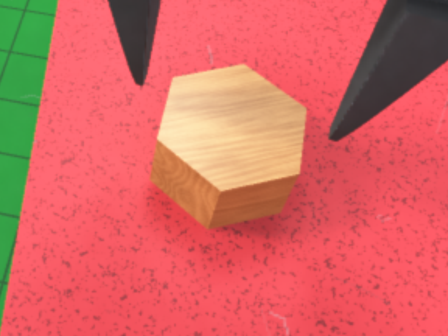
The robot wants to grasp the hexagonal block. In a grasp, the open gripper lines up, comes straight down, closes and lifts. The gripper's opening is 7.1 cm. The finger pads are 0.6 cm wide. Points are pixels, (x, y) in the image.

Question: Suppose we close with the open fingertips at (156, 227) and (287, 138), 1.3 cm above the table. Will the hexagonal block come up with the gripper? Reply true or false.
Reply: false
